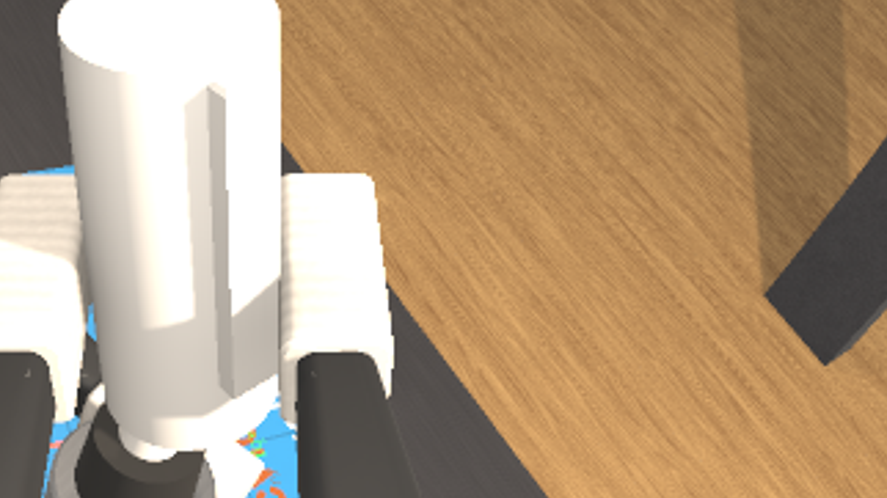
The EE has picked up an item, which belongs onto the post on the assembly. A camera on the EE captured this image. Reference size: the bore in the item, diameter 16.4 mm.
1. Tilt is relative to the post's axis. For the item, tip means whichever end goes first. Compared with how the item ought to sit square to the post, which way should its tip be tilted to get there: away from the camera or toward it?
Away from the camera
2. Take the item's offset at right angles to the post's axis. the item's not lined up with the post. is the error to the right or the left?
to the right
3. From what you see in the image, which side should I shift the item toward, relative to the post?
The left
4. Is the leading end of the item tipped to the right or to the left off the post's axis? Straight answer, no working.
Right
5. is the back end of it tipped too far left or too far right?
left
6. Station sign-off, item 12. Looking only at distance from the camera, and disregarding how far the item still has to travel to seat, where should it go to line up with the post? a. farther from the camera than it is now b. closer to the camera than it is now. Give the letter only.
b
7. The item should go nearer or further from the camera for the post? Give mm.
Nearer, 0.7 mm.
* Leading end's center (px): [190, 385]
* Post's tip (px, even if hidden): [162, 398]
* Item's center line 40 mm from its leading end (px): [172, 88]
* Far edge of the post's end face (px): [167, 383]
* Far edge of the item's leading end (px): [211, 327]
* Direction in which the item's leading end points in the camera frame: [-0.01, 0.79, 0.61]
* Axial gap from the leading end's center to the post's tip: 3.1 mm
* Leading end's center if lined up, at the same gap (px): [167, 382]
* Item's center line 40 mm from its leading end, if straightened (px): [285, 126]
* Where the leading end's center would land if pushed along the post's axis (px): [184, 401]
